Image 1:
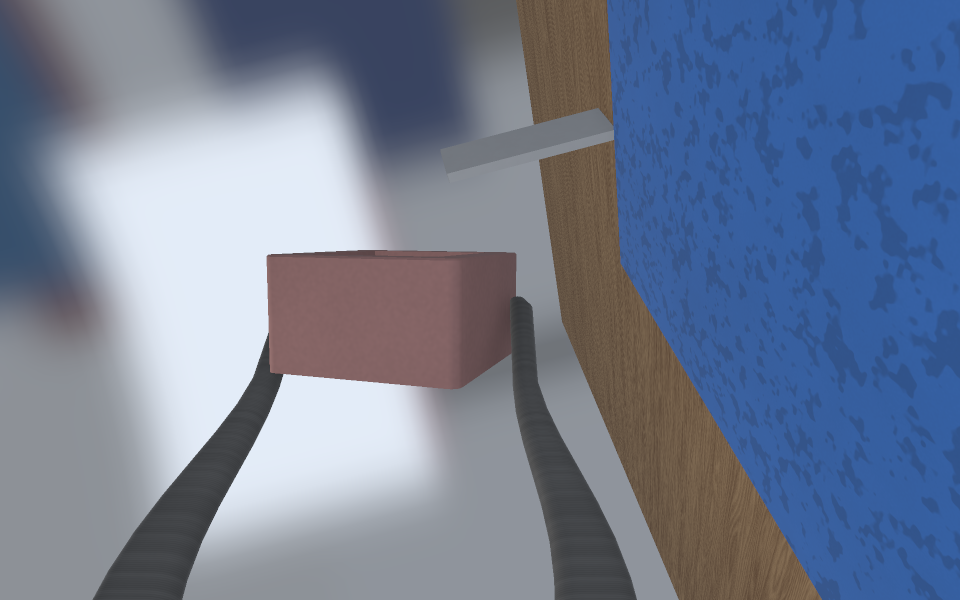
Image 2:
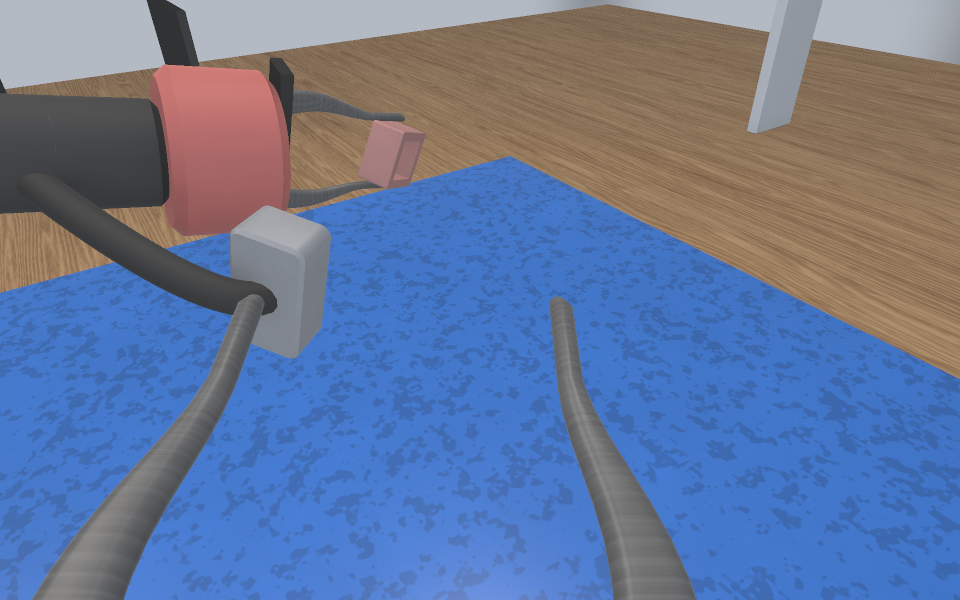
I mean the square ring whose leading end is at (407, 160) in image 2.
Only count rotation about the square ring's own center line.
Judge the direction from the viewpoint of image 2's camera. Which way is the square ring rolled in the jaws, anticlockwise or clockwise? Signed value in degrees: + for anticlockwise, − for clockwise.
-18.0

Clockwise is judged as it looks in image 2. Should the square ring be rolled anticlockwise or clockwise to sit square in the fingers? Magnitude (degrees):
18.0° anticlockwise

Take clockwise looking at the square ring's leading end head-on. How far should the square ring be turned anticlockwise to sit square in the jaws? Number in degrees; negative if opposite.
18.0

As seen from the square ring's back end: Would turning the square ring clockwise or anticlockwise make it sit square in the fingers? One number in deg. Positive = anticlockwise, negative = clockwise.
-18.0
